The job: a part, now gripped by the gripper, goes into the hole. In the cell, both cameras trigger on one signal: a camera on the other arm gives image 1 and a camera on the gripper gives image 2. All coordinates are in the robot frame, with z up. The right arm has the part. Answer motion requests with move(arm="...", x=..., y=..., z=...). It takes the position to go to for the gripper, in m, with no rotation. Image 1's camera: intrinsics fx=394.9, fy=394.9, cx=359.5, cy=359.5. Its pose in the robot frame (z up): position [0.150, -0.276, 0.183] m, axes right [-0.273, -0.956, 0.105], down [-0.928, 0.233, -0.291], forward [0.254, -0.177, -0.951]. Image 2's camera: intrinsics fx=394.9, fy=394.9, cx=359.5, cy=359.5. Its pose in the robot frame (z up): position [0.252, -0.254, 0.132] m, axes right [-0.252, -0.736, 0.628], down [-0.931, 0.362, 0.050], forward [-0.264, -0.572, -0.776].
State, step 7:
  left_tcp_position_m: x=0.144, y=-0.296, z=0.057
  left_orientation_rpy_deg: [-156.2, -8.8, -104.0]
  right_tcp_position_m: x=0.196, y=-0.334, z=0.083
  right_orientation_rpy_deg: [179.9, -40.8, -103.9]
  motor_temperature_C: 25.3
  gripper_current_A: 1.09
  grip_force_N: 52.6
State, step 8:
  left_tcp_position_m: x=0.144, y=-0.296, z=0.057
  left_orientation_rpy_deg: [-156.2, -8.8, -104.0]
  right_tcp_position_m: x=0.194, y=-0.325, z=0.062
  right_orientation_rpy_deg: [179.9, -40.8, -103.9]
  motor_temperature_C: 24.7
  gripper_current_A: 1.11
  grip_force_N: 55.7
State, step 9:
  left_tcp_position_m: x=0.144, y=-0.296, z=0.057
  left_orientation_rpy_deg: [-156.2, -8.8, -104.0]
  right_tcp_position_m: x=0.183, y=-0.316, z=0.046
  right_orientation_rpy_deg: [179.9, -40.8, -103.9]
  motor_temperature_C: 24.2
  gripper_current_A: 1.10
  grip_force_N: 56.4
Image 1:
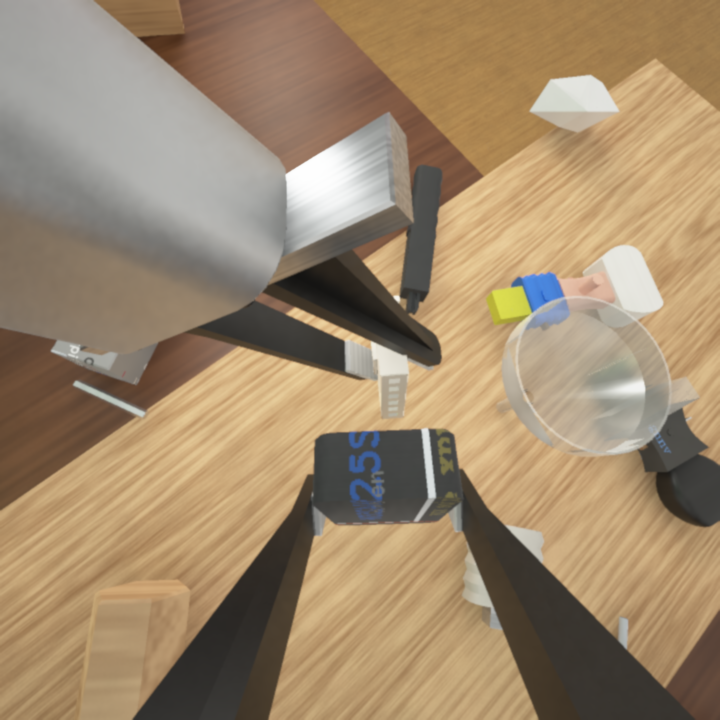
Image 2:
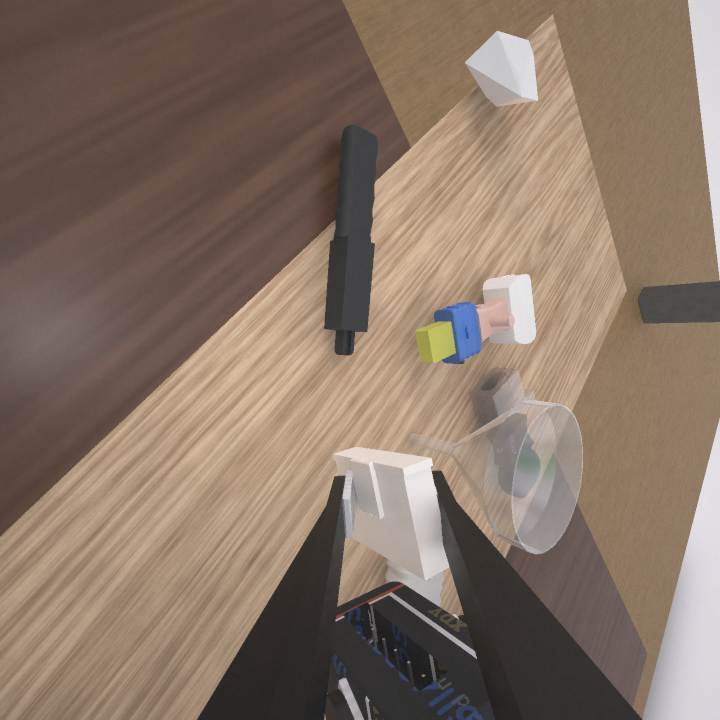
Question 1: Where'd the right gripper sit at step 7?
x=0.196, y=-0.334, z=0.083

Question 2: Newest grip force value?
56.4 N

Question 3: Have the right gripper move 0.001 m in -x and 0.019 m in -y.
move(arm="right", x=0.182, y=-0.335, z=0.046)
